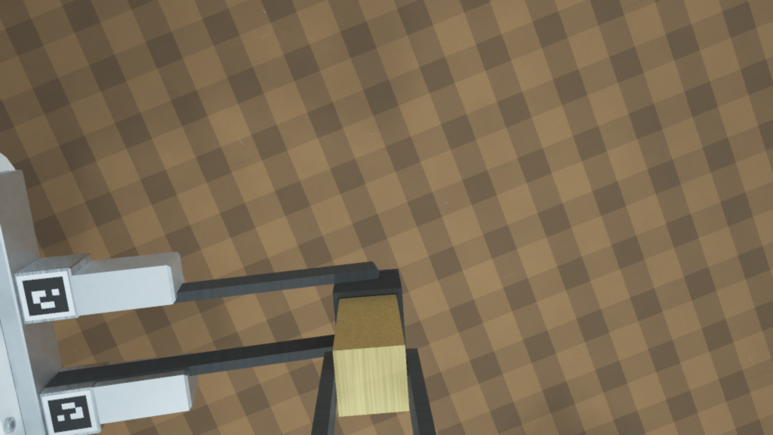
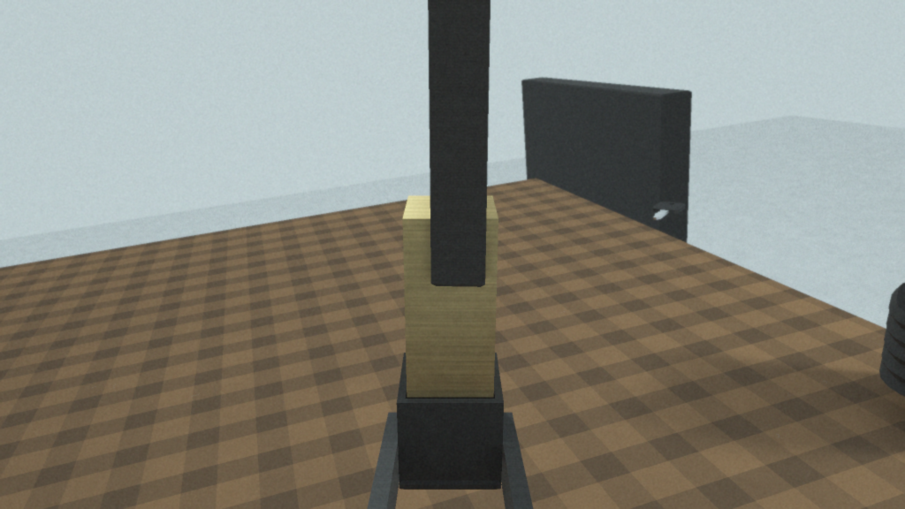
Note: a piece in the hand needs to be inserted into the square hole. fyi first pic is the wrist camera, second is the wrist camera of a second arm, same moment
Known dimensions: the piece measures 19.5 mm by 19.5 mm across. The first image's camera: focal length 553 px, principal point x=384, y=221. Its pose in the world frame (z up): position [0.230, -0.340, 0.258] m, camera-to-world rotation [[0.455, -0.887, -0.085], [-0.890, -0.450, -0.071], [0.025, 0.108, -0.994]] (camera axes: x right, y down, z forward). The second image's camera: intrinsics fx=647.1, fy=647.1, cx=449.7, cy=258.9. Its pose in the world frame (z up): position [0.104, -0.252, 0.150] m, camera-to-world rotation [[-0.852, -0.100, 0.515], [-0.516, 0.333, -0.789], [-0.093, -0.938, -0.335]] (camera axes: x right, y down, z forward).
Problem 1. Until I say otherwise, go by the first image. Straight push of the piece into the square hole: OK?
Yes. It's lined up and straight, so guide it straight in.

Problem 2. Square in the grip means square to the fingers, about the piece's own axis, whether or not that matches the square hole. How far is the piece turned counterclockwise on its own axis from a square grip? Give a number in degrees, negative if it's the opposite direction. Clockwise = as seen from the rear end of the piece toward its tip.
3
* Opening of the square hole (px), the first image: x=369, y=323
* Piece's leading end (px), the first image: x=369, y=323
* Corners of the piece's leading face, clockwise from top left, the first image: x=339, y=298, x=396, y=294, x=399, y=347, x=344, y=351
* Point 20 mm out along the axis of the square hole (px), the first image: x=370, y=347
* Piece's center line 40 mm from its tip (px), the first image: x=371, y=378
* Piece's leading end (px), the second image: x=450, y=375
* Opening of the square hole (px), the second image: x=450, y=376
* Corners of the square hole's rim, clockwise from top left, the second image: x=410, y=356, x=489, y=356, x=495, y=398, x=405, y=398
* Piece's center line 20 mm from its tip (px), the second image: x=450, y=298
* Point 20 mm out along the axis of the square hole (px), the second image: x=450, y=298
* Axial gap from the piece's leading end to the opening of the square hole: 0.2 mm
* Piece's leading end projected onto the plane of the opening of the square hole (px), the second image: x=450, y=376
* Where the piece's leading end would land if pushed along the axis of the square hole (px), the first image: x=369, y=323
